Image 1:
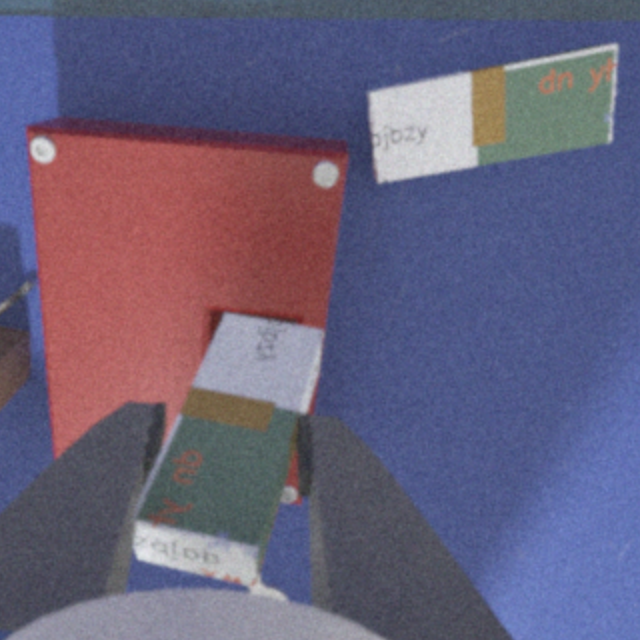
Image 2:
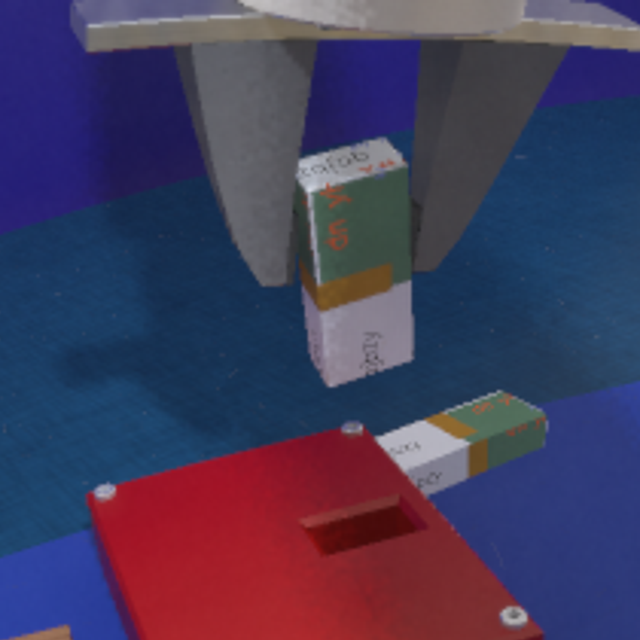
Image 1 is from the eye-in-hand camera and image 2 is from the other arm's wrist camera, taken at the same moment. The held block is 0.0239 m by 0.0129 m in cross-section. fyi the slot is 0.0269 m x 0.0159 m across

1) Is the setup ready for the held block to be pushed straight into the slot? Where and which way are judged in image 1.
No. Swing the held block's tail end 5° right and 19° to the near side, pivoting on its leading end. Shift the held block 5.9 mm left and 17.7 mm to the far side. Then guide it straight in.
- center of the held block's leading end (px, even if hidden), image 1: (273, 341)
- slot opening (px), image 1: (251, 340)
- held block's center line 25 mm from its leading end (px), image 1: (247, 411)
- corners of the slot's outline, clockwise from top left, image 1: (209, 311), (297, 320), (291, 368), (206, 359)
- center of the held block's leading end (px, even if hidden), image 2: (361, 359)
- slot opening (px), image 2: (362, 523)
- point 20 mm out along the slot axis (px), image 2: (359, 460)
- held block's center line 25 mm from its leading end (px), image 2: (356, 288)
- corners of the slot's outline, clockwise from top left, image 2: (306, 521), (397, 498), (420, 526), (326, 551)
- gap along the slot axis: 40.3 mm
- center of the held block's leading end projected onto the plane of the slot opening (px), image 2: (367, 487)
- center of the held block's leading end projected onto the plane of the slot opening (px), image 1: (282, 290)
